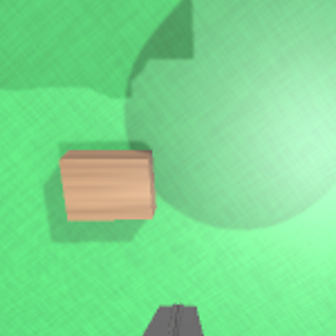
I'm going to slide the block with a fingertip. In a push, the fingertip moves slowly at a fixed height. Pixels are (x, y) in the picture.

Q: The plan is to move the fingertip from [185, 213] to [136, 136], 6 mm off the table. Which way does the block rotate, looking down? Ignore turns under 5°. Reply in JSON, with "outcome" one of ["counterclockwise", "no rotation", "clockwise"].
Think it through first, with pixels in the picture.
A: In the picture, it goes mostly up.
The center of mass is at [110, 184].
The push's line passes right of the center of mass.
Pushing up, right of the center of mass, turns it counterclockwise.
Answer: {"outcome": "counterclockwise"}
